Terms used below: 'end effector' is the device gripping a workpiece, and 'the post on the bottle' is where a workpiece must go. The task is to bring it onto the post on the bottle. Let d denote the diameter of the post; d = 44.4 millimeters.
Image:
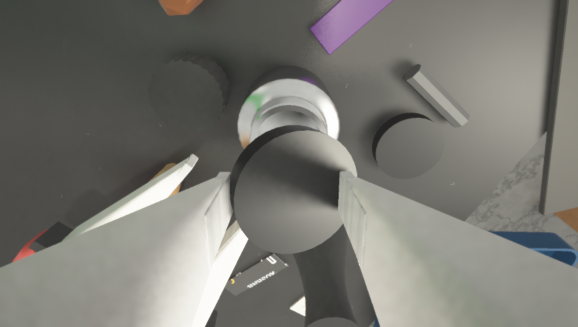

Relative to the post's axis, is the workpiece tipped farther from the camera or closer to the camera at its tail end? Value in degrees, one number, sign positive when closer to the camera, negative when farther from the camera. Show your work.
Leading end at (289, 184)
10 mm back along its center line: (299, 194)
If it were straight, that would be at (290, 199)
The difference has a component of 3.6 px closer to the camera
At about 2.15 px/mm, that's 3.6 / 2.15 = 1.7 mm
Its tail end leans asin(1.7 / 10) = 10° that way, so its leading end points farther from the camera
=> 10
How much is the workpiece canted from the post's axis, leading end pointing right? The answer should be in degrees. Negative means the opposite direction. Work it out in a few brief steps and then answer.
Leading end at (289, 184)
10 mm back along its center line: (299, 194)
If it were straight, that would be at (290, 199)
The difference has a component of 8.9 px right
At about 2.63 px/mm, that's 8.9 / 2.63 = 3.4 mm
Its tail end leans asin(3.4 / 10) = 20° that way, so its leading end points left
=> -20
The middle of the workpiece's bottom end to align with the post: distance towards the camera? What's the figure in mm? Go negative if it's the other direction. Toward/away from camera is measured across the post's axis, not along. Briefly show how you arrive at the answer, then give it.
Leading end at (289, 184), post at (289, 141)
Gap along the axis ≈ 48.0 mm
Pushed straight on, it lands at (288, 137)
Its miss has a component of 4.9 px closer to the camera
Scale that way ≈ 1.64 px/mm
Offset = 4.9 / 1.64 = 3.0 mm
=> -3.0
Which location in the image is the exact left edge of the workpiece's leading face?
(228, 195)
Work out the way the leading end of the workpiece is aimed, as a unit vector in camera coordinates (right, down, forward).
[-0.35, -0.29, 0.89]
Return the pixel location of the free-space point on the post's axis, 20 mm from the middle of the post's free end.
(289, 158)
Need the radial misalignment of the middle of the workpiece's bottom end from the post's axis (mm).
3.0 mm
